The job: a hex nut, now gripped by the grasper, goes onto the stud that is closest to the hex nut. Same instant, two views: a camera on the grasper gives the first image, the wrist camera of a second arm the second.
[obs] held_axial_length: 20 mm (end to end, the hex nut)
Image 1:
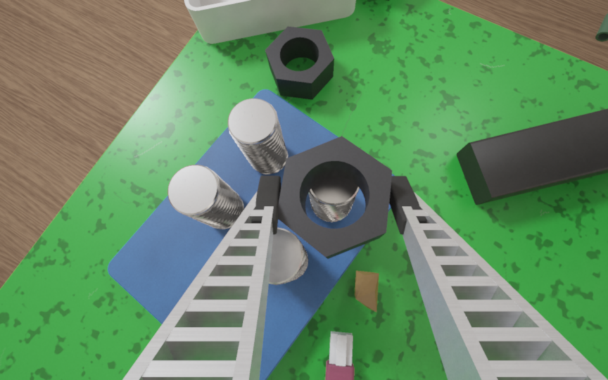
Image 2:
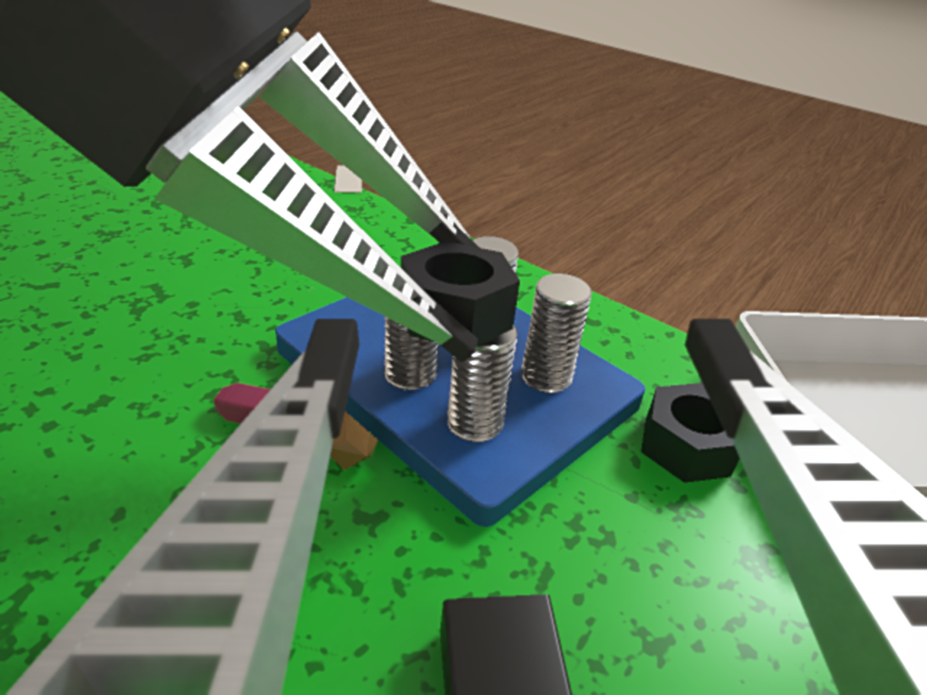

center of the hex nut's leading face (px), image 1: (335, 205)
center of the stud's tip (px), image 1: (334, 178)
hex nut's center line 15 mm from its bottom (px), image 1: (334, 197)
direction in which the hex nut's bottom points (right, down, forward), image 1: [0.11, 0.24, 0.96]
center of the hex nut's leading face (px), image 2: (455, 316)
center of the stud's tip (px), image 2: (486, 328)
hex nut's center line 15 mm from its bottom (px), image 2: (458, 281)
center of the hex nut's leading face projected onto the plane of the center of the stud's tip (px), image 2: (454, 324)
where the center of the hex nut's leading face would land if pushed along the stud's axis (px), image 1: (334, 206)

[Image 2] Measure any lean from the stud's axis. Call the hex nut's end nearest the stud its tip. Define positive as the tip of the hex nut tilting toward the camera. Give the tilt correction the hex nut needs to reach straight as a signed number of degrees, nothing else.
-3.2

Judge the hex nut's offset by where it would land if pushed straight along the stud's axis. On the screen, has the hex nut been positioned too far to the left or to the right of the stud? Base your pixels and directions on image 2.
It has been positioned too far to the left.

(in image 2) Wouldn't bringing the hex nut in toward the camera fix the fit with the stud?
Yes
